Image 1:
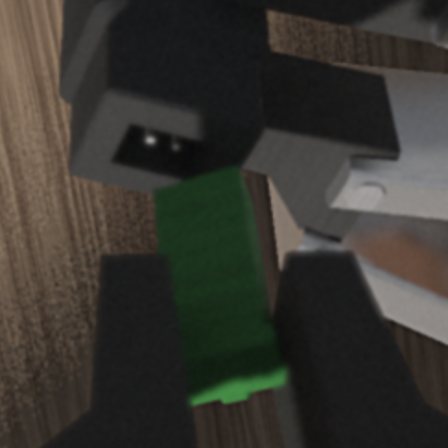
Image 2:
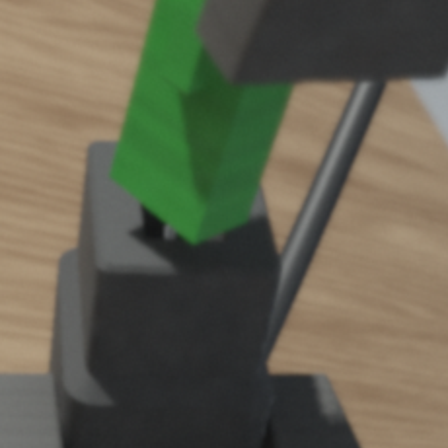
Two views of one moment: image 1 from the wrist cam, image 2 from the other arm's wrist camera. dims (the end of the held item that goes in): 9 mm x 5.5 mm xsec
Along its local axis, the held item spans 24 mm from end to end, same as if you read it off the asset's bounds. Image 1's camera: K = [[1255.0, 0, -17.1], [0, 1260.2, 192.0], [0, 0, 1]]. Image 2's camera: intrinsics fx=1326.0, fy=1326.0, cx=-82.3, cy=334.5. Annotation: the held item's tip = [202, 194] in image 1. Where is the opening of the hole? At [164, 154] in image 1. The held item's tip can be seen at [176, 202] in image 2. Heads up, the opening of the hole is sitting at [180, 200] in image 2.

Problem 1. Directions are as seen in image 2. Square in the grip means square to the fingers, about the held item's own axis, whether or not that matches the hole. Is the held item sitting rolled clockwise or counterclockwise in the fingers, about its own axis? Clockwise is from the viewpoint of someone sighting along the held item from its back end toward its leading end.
counterclockwise
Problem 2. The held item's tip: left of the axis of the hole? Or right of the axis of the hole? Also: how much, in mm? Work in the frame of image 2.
0 mm
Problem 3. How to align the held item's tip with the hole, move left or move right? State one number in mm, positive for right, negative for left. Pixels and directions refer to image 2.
0
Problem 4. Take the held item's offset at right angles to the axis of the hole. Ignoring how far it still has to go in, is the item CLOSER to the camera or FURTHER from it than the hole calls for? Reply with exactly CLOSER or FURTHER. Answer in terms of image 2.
CLOSER
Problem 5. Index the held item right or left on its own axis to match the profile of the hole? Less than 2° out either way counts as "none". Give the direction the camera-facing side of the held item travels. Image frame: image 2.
left
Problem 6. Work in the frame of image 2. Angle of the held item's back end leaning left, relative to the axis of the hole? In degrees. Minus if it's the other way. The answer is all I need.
-7
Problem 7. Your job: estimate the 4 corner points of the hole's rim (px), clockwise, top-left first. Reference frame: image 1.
[130, 122], [219, 145], [196, 183], [109, 162]
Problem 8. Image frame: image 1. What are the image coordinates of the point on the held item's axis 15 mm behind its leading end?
[216, 300]
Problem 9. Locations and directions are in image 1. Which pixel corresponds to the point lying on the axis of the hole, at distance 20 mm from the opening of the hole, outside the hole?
[167, 309]
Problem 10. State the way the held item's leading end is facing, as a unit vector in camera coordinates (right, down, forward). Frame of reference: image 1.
[0.04, -0.67, 0.74]
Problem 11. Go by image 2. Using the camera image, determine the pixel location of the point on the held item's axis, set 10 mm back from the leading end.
[211, 85]
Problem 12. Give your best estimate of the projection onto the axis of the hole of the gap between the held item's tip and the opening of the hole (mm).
3 mm
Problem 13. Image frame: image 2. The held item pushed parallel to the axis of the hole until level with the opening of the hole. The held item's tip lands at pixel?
[170, 236]
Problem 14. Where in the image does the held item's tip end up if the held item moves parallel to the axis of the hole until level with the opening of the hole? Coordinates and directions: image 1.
[201, 171]
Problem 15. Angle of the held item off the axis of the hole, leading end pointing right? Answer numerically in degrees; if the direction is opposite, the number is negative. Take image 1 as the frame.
-3
